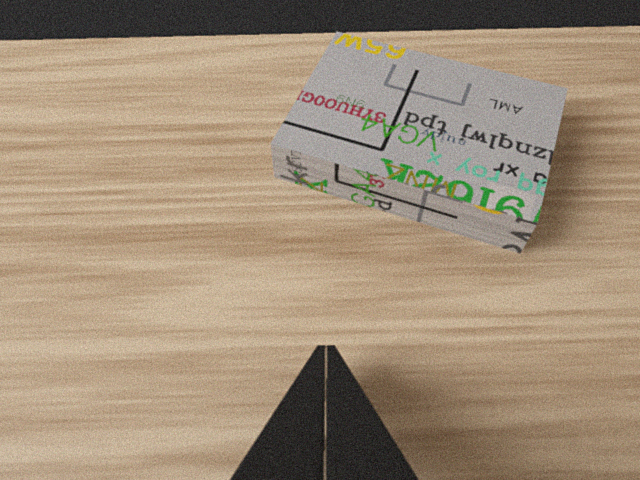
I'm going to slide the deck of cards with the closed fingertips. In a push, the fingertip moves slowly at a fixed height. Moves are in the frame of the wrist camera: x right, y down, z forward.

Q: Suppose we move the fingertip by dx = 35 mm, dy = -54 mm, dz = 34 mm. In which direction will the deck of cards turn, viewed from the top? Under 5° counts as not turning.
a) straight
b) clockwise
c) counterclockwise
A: c

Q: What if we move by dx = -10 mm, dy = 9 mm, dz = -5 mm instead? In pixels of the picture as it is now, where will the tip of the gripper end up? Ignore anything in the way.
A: (286, 405)
